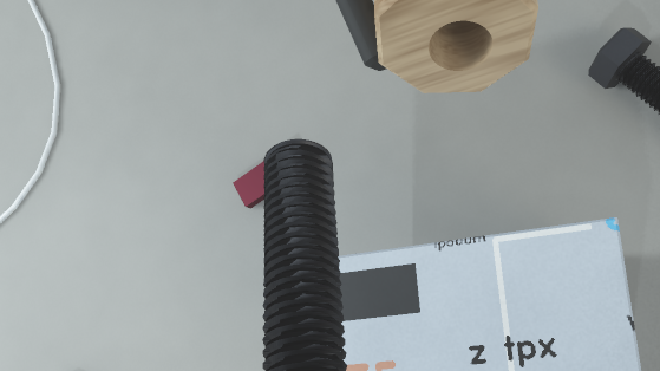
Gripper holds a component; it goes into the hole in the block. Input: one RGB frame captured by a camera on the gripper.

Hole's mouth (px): x=460, y=46
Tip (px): x=298, y=160
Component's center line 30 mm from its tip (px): x=303, y=317
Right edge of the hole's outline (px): x=492, y=47
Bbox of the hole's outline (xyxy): [428, 20, 492, 70]
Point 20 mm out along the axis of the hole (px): x=466, y=126
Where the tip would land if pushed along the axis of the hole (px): x=309, y=53
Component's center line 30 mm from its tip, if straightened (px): x=282, y=320

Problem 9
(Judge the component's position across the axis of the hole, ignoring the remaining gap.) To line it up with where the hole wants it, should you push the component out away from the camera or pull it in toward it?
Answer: Pull in

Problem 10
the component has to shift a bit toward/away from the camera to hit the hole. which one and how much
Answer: toward, 2.6 mm

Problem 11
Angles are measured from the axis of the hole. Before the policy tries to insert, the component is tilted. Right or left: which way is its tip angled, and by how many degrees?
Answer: Left, 6 degrees

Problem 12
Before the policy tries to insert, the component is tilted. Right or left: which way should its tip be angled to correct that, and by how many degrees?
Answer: Right, 6 degrees

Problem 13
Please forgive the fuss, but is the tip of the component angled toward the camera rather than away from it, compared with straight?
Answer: No

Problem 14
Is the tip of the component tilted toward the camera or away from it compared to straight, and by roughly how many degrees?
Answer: Away from the camera, 2°
